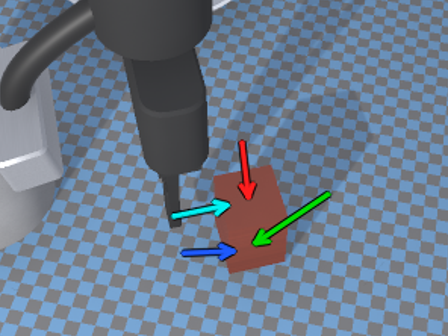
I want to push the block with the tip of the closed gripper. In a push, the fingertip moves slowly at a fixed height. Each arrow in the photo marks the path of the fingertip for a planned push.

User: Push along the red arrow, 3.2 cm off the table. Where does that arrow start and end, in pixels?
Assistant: From (242, 142) to (248, 196)

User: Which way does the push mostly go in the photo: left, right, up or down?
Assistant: down

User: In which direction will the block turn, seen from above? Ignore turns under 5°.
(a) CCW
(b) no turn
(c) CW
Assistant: b
